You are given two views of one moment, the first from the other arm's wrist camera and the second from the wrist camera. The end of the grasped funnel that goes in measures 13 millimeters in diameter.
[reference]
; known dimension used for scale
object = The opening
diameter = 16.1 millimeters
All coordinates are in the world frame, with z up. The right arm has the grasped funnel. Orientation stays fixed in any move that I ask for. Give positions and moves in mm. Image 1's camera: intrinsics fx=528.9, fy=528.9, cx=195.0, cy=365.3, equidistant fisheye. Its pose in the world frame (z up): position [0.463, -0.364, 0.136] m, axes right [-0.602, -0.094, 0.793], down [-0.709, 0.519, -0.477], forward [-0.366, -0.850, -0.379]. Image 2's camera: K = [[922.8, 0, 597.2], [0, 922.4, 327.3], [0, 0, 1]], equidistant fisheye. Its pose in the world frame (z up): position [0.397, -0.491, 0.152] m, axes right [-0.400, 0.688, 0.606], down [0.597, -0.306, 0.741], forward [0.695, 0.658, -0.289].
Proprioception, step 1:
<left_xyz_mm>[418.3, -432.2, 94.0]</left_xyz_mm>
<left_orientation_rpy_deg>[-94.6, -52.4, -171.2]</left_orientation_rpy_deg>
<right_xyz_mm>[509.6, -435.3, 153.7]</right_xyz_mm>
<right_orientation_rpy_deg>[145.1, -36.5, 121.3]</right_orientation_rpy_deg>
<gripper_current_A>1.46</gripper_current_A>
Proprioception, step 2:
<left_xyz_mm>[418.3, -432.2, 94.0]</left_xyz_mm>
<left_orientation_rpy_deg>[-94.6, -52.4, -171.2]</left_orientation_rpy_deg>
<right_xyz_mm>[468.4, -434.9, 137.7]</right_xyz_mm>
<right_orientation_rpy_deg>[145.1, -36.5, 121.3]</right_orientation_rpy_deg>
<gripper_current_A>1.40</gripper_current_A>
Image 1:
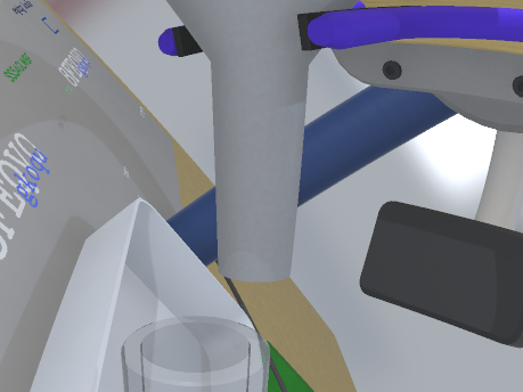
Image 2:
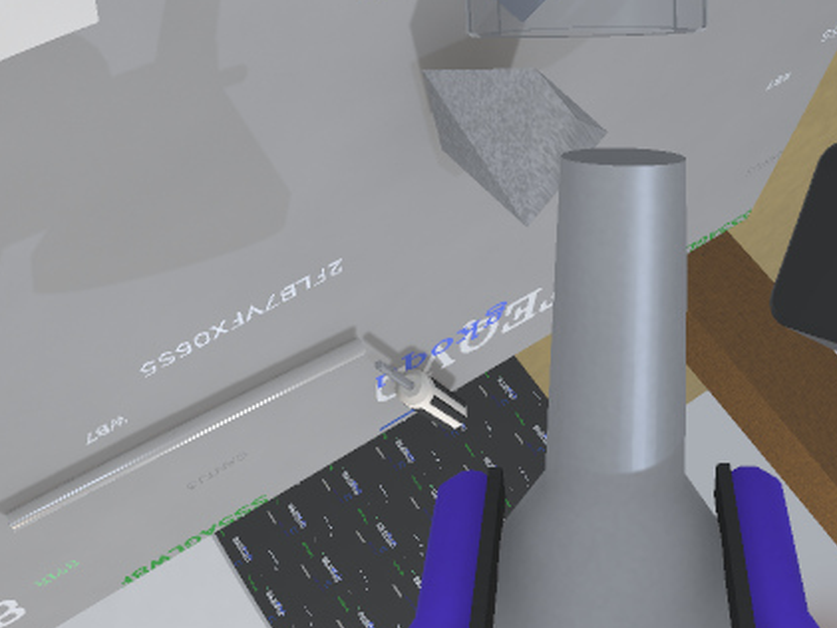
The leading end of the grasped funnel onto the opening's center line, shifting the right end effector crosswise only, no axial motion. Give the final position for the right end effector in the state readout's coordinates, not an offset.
[473.4, -430.6, 131.3]
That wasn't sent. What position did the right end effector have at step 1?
[509.6, -435.3, 153.7]
